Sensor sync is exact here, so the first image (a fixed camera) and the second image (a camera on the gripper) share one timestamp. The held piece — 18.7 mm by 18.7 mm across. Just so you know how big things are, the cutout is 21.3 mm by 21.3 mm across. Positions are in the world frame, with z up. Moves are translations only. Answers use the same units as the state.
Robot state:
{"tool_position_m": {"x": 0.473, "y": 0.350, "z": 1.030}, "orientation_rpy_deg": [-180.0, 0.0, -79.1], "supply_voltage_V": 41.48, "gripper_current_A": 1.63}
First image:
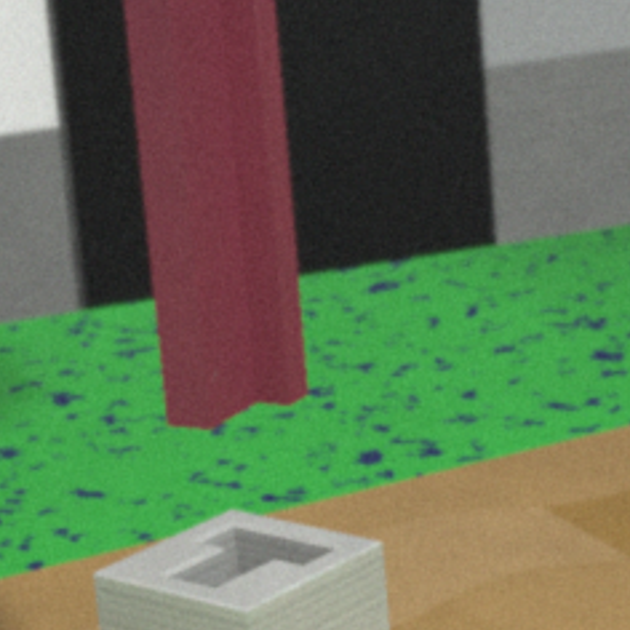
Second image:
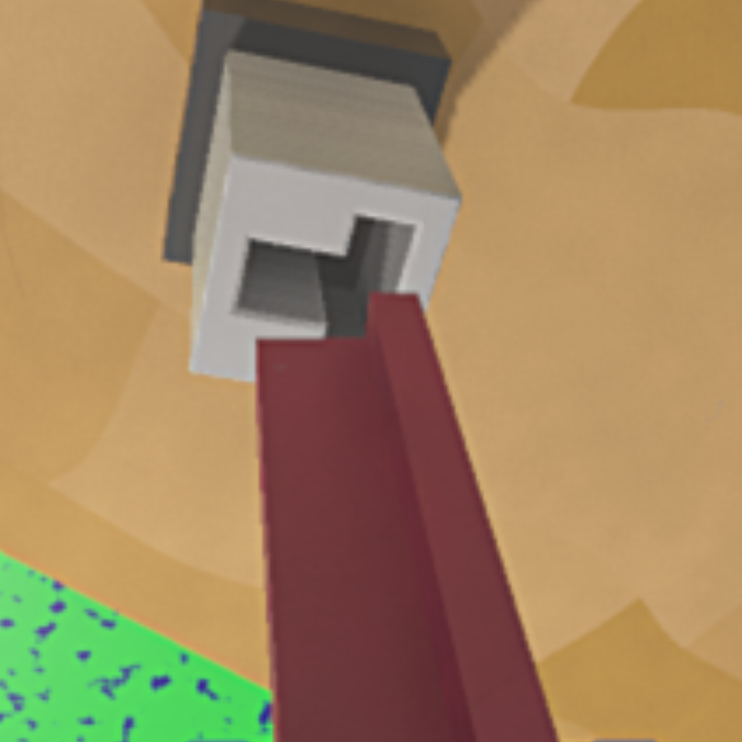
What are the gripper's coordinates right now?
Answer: {"x": 0.473, "y": 0.350, "z": 1.030}
